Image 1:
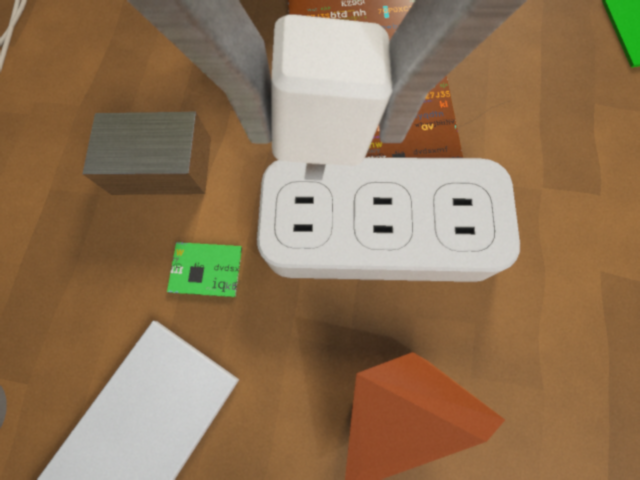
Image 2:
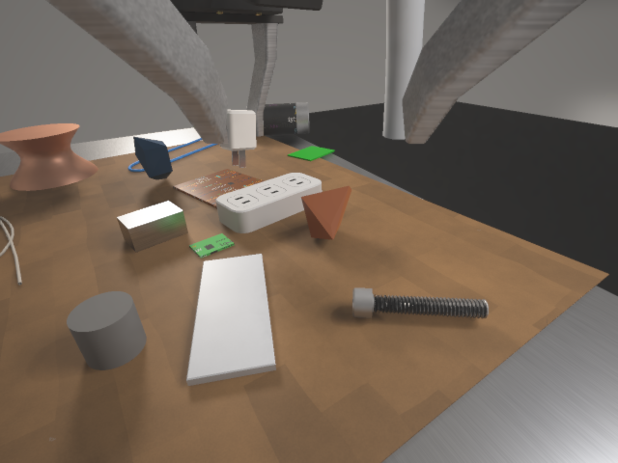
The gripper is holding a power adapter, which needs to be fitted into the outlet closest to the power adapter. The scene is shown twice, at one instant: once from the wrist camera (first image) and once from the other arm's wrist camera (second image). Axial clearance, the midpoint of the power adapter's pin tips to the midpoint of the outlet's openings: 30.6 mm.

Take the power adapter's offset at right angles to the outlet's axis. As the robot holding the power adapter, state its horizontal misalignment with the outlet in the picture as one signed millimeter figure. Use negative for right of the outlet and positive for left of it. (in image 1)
-6.9 mm
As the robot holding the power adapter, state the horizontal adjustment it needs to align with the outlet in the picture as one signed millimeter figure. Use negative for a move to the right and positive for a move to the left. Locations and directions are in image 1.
+6.9 mm
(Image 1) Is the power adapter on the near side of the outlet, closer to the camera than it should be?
No
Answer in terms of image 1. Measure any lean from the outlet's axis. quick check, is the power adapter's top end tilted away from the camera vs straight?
yes
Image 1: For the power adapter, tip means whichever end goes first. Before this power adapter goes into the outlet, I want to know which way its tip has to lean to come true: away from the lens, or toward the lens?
Away from the lens
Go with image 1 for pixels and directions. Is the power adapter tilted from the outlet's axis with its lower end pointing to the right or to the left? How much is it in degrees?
Left, 9°
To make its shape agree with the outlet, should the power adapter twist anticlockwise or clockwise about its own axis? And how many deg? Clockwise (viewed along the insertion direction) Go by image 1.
Clockwise, 1°
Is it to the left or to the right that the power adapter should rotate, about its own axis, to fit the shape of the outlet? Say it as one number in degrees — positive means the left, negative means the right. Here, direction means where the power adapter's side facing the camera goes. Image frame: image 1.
1
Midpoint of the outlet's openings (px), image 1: (303, 213)
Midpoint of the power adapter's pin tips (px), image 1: (313, 163)
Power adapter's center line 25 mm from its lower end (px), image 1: (321, 118)
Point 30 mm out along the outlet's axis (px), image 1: (296, 183)
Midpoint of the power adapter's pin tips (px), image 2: (238, 166)
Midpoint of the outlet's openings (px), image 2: (242, 200)
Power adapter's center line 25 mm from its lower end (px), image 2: (237, 139)
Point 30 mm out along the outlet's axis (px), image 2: (238, 170)
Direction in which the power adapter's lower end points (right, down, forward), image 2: [-0.03, 0.93, 0.36]
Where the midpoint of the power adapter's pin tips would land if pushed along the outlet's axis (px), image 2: (243, 196)
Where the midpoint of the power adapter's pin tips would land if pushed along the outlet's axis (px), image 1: (317, 197)
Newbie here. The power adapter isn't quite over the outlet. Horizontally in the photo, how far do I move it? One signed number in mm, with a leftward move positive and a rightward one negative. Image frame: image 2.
+1.1 mm
